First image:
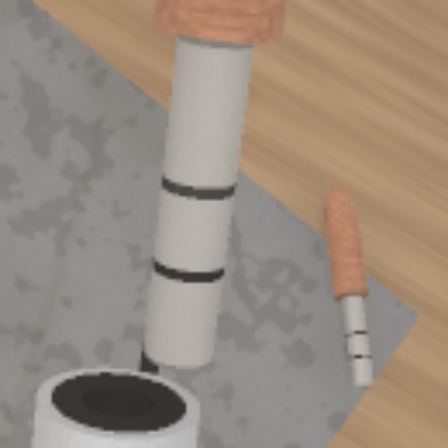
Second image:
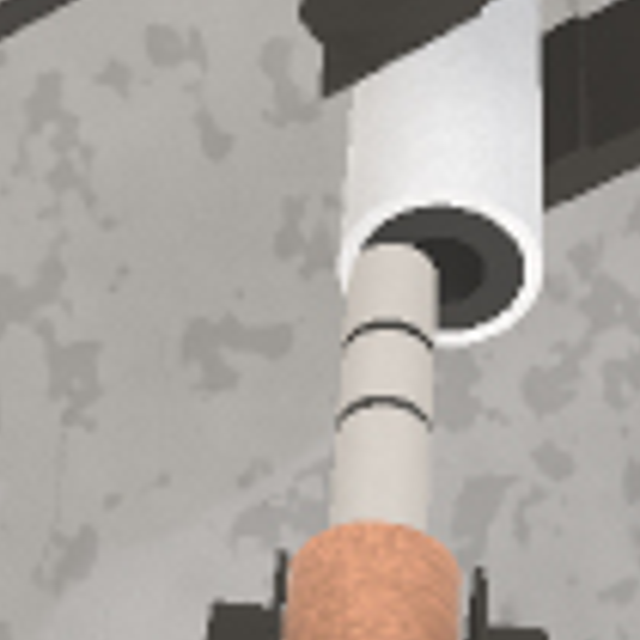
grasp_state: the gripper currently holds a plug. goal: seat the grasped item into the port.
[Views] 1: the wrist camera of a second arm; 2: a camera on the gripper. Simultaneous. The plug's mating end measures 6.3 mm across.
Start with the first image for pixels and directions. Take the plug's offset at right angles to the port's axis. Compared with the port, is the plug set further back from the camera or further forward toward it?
Further back

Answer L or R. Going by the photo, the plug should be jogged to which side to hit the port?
L

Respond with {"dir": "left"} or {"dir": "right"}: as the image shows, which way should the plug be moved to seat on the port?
{"dir": "left"}

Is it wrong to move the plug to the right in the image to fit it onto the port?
Yes
